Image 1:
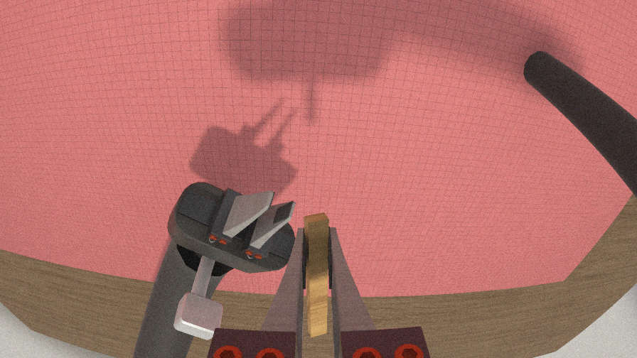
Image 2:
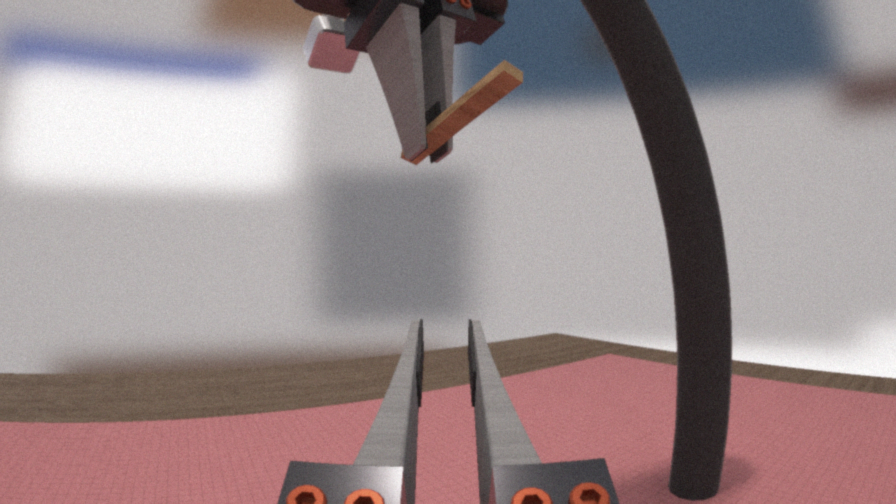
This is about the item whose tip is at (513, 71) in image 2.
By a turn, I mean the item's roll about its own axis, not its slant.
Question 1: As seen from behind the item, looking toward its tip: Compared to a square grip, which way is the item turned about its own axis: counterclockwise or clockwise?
counterclockwise
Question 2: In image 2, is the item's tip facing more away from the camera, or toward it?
toward
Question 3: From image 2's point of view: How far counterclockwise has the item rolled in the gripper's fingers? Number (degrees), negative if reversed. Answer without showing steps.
-20
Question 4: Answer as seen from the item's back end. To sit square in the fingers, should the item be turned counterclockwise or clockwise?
clockwise
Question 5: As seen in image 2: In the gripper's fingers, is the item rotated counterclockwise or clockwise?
clockwise
